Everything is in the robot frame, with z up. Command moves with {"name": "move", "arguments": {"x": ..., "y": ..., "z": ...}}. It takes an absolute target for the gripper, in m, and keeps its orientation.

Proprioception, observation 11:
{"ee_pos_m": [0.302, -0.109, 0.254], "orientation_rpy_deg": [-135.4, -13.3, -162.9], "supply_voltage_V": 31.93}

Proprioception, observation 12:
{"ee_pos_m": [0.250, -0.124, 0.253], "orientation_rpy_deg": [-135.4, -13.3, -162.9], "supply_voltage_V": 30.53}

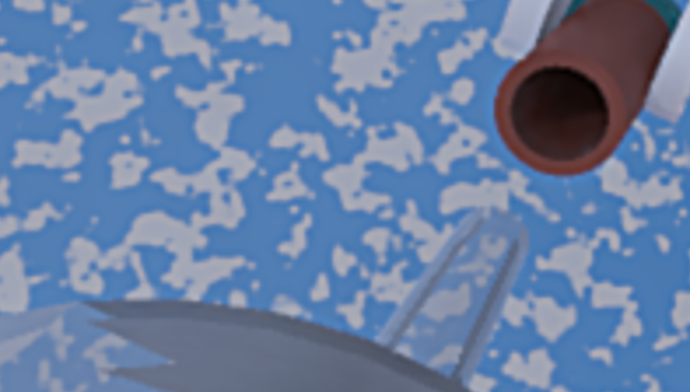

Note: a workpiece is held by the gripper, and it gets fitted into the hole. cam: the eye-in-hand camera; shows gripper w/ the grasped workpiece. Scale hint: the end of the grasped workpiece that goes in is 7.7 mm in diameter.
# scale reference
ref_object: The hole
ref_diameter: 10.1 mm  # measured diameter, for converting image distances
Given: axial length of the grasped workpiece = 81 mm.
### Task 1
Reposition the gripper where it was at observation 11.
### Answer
{"name": "move", "arguments": {"x": 0.302, "y": -0.109, "z": 0.254}}
